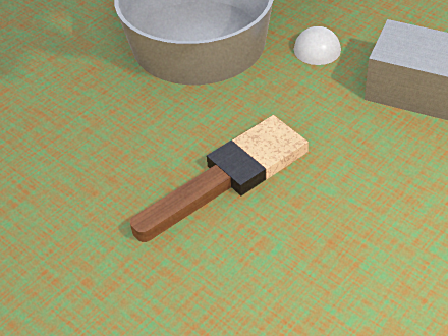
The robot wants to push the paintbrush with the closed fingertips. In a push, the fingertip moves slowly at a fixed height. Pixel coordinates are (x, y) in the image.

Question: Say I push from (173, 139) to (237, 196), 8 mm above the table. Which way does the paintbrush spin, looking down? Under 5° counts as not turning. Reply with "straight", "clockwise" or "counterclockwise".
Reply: counterclockwise
